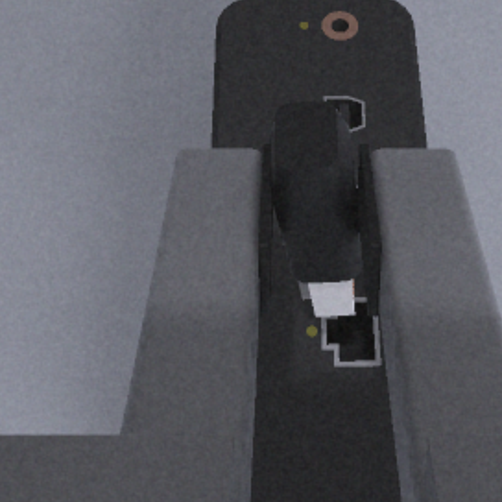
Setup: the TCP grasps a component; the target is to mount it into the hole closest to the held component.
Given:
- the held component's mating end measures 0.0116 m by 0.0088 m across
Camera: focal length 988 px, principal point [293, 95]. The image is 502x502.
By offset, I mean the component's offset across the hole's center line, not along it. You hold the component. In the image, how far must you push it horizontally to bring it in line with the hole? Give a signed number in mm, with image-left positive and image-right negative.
-4.7 mm

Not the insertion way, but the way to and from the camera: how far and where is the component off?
1.4 mm too close to the camera

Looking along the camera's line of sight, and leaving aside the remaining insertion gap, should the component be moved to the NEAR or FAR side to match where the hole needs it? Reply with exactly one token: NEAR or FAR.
FAR

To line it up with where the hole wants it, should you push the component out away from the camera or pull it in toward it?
Push out

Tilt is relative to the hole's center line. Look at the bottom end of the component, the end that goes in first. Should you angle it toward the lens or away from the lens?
away

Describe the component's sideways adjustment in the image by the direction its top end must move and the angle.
Right, 7°

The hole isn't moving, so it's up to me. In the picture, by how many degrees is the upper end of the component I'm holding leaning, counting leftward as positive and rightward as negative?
7°

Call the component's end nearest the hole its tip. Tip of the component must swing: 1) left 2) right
1
